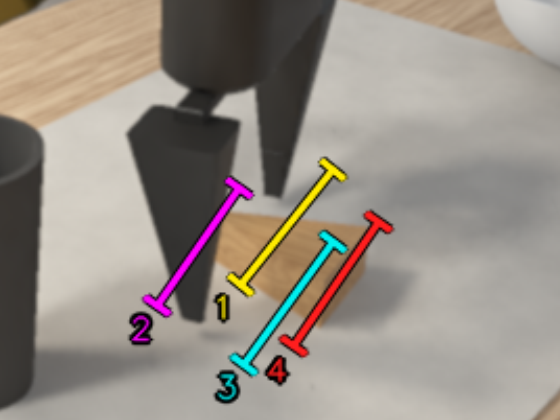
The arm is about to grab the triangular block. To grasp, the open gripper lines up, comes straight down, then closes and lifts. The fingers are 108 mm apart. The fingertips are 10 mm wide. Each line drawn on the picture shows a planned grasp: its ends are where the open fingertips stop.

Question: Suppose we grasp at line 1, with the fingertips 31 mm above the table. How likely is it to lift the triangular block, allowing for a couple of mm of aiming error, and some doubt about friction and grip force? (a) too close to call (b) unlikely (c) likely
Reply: b
